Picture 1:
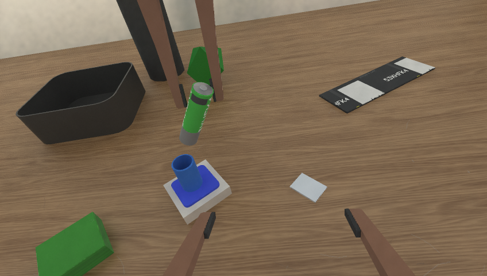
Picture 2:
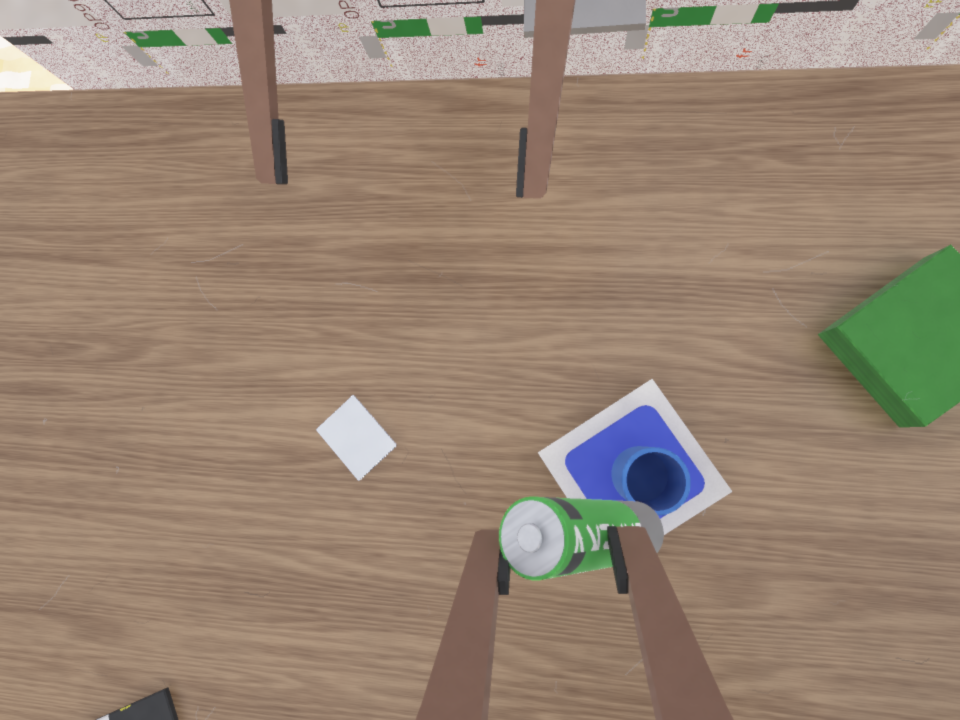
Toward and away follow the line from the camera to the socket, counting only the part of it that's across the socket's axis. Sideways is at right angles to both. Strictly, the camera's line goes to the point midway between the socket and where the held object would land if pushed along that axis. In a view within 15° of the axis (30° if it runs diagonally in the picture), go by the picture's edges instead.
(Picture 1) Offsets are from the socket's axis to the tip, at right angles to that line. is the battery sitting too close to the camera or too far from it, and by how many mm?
too far from the camera, 9.5 mm
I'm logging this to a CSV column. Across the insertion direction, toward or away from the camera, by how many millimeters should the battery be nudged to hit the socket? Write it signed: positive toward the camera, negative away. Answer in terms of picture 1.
9.5
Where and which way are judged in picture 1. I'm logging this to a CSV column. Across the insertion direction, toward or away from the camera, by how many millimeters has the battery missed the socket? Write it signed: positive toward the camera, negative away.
-9.5
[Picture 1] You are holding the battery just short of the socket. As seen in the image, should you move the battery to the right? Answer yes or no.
No
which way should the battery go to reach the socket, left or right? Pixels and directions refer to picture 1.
left
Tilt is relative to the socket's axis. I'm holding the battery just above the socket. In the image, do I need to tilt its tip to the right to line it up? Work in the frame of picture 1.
Yes
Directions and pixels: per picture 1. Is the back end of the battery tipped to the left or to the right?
right
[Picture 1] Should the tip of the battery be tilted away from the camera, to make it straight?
No
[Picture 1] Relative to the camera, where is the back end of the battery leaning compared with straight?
Toward the camera
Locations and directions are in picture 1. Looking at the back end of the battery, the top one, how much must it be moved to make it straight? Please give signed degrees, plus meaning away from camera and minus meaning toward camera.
+17°
